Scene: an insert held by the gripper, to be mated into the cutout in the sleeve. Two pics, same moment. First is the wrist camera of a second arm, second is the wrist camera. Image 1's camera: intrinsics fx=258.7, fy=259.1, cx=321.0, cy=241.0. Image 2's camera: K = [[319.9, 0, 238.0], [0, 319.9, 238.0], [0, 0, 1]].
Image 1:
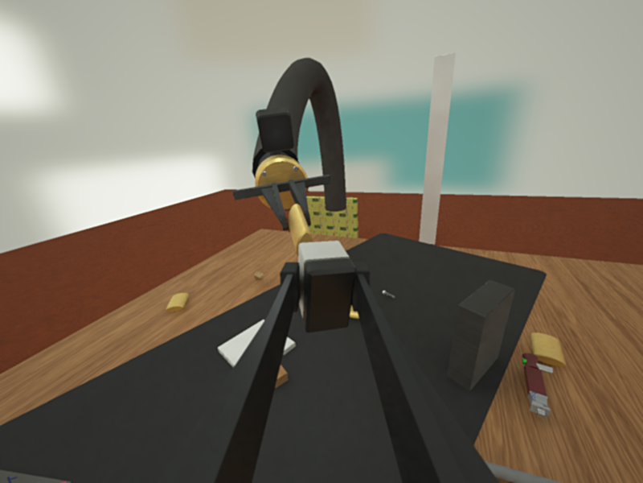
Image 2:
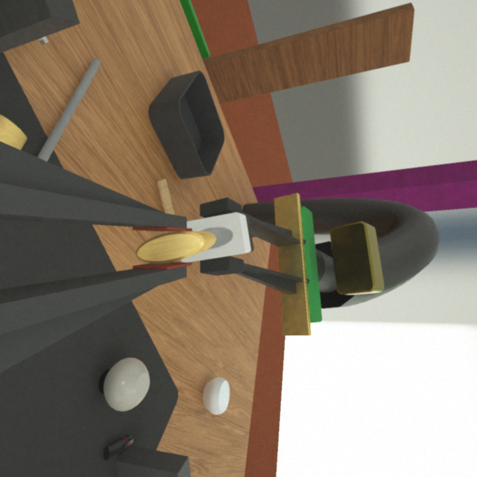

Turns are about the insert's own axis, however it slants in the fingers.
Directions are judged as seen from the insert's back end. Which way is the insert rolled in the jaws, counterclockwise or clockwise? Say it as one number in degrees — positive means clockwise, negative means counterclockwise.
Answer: -12

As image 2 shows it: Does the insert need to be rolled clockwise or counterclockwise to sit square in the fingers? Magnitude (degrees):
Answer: 12° clockwise
